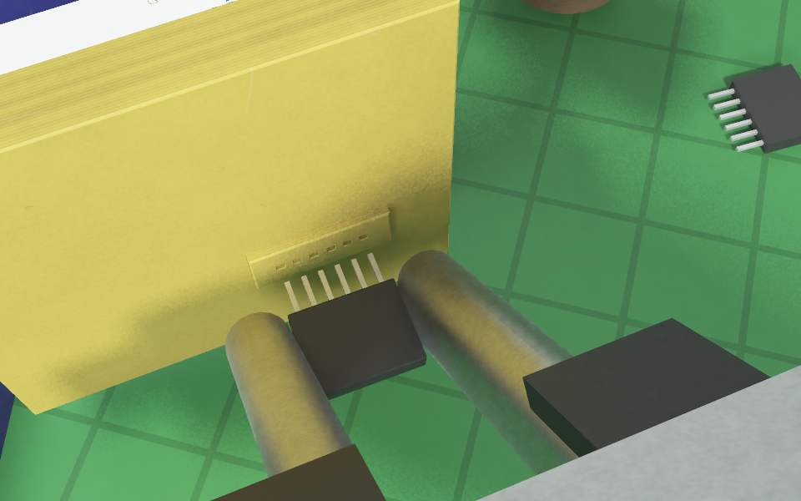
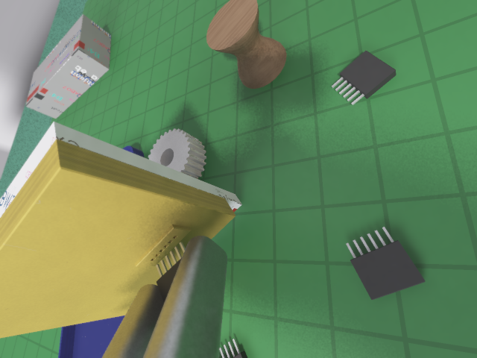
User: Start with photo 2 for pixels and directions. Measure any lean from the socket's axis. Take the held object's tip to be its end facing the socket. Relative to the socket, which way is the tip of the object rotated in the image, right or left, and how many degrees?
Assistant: Left, 2 degrees

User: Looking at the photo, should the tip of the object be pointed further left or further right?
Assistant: It should be pointed further right.

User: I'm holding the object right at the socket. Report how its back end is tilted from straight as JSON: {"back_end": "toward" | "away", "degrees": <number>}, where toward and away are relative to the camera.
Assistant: {"back_end": "away", "degrees": 3}

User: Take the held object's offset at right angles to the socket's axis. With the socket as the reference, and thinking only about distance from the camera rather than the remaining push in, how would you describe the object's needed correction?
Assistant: Closer to the camera

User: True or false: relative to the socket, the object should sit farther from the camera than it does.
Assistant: False

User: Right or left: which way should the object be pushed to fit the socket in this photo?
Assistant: It should be pushed to the left.
